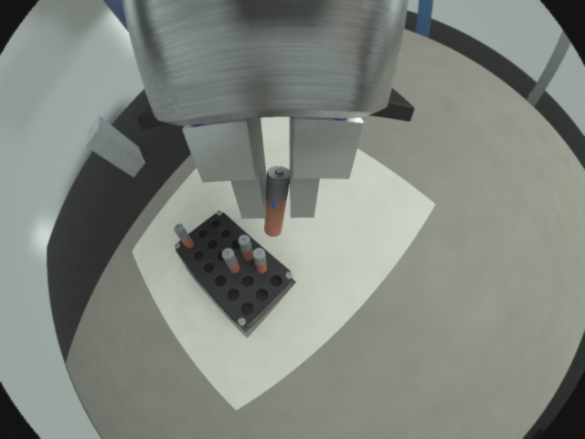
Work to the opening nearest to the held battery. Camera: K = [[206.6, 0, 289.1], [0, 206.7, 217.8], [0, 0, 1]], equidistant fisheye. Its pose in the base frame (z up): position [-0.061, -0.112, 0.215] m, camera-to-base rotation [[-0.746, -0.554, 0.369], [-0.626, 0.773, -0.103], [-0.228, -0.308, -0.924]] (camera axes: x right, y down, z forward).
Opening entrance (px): [275, 280]
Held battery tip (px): [272, 229]
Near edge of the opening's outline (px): [276, 285]
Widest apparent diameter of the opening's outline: 12 px
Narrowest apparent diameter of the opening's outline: 11 px
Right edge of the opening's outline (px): [281, 280]
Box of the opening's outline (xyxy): [270, 274, 281, 285]
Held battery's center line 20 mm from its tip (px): [275, 208]
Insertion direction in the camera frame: [-0.04, 0.59, 0.80]
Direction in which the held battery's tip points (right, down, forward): [-0.12, 0.61, 0.79]
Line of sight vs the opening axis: 19°
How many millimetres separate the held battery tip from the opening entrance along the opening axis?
Can't tell exactly at this size: probably 76 to 97 mm. A closer look would settle it.
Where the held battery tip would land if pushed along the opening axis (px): [275, 278]
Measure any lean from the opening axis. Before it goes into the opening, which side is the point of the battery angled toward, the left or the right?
It's angled toward the left.
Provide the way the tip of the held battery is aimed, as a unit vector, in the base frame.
[0.05, 0.46, -0.89]
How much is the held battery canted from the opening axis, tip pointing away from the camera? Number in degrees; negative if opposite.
-1
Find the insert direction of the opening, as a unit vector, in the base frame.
[0.00, 0.40, -0.91]
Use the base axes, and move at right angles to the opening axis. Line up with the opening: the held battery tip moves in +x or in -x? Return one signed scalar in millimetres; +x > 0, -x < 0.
-1.7
